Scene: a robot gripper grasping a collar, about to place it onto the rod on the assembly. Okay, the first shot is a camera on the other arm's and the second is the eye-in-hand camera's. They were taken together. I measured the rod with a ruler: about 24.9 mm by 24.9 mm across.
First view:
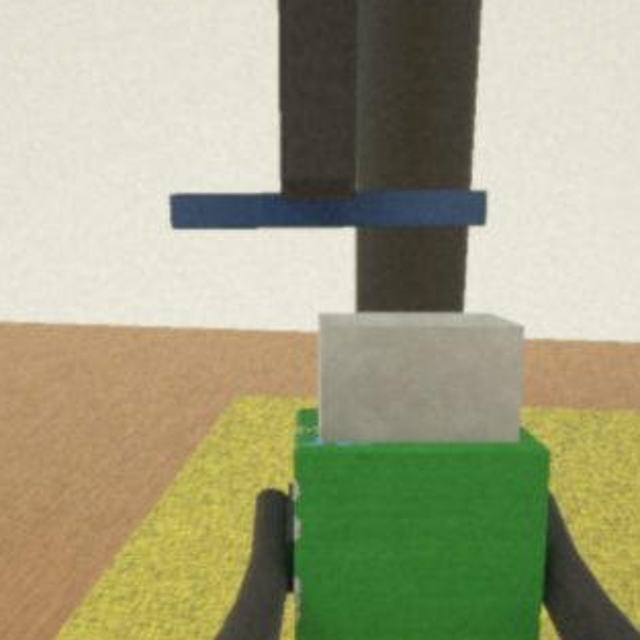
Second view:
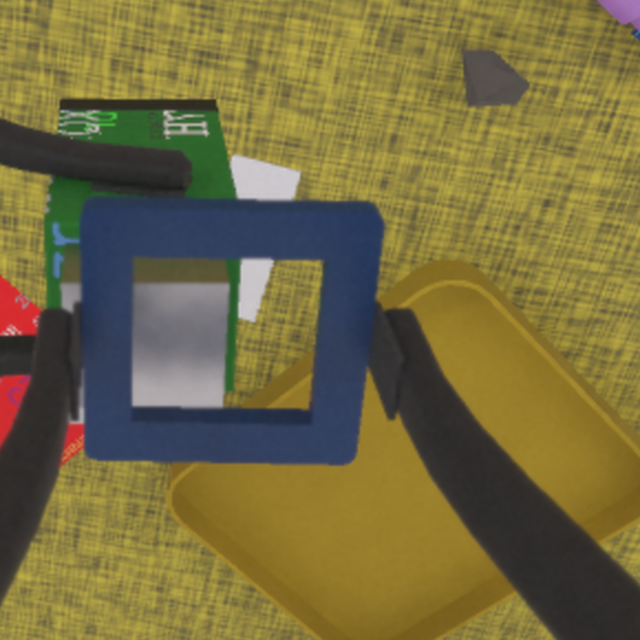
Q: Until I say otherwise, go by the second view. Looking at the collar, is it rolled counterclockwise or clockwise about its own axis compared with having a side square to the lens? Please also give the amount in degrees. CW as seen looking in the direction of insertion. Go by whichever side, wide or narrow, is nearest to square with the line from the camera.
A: 7° clockwise
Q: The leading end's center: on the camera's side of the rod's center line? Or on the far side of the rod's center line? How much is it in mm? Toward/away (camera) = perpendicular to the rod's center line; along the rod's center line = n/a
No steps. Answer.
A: 10.2 mm to the camera's side
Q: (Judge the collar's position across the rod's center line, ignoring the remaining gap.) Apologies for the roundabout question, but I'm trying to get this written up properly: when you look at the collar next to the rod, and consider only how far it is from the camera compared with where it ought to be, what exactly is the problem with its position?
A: It's too close to the camera
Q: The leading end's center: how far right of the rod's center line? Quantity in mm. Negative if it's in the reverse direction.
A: 12.0
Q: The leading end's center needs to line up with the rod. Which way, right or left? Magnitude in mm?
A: 12.0 mm left
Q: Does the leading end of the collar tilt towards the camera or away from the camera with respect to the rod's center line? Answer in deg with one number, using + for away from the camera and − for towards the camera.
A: 1
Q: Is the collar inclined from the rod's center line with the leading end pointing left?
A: No
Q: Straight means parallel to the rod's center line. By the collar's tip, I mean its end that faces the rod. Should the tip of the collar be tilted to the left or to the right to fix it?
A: The tip should be tilted to the left.
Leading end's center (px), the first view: (326, 224)
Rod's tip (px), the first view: (412, 319)
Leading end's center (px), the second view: (224, 329)
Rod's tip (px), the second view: (144, 356)
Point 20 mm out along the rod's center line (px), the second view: (147, 429)
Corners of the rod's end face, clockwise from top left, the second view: (61, 283), (229, 283), (221, 423), (65, 423)
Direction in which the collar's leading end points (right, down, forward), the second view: [0.01, -0.49, 0.87]
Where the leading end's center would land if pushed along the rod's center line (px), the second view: (218, 289)
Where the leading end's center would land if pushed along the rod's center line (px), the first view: (325, 313)
